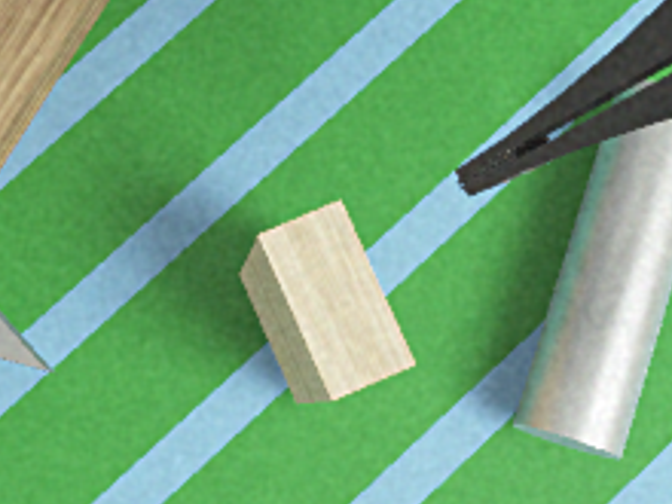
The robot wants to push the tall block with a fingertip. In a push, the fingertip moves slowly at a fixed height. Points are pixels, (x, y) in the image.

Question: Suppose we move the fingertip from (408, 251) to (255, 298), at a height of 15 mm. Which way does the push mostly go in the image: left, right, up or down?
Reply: left

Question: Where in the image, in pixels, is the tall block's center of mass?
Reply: (316, 313)

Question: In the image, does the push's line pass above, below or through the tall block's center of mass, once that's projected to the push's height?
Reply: Above it

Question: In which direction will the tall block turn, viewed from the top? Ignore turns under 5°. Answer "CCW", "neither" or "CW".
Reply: CCW
